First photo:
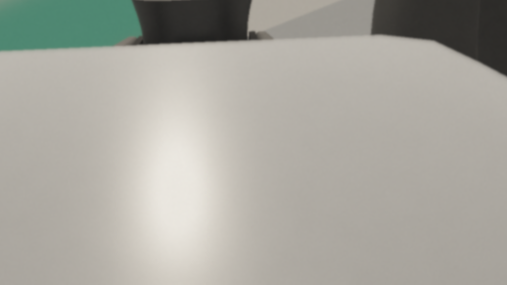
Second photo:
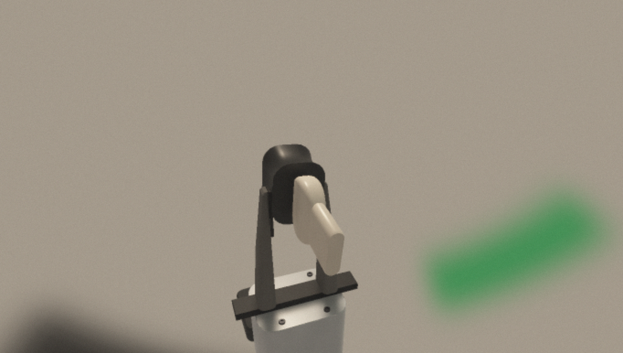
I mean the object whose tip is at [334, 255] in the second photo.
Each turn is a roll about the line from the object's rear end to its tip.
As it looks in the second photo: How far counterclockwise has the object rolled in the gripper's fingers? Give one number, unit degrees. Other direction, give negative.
-4

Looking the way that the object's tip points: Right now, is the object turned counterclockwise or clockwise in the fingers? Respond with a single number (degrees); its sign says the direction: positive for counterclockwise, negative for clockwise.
4

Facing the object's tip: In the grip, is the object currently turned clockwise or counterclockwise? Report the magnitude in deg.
4° clockwise

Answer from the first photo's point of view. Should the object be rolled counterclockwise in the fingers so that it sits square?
No
